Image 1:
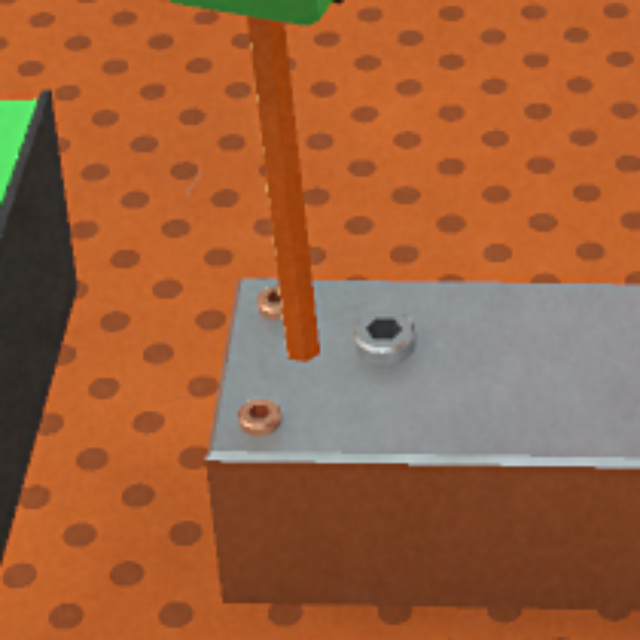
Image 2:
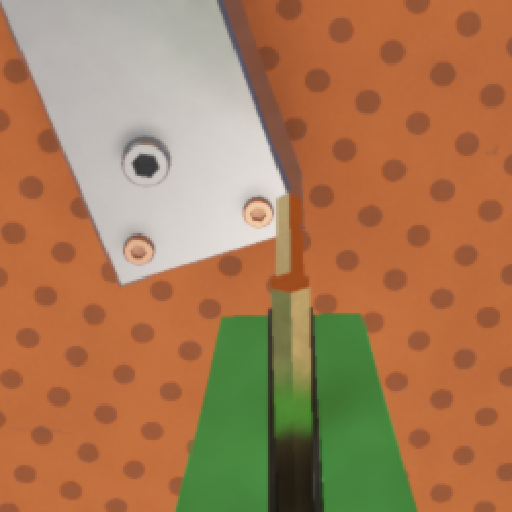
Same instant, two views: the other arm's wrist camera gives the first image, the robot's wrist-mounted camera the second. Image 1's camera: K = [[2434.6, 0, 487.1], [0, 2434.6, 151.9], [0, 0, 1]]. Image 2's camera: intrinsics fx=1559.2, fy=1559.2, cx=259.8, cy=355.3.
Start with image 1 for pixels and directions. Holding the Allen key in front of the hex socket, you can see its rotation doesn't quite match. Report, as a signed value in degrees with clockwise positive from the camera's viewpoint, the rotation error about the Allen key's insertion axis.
+17 degrees
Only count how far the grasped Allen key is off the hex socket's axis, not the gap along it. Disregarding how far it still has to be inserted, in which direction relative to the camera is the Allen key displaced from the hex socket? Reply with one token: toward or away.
toward
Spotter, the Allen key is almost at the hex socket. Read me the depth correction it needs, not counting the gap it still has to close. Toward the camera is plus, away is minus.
-19 mm
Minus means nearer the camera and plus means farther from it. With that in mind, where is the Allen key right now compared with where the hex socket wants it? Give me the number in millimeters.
-19 mm
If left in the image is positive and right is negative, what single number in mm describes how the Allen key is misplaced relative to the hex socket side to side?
+9 mm
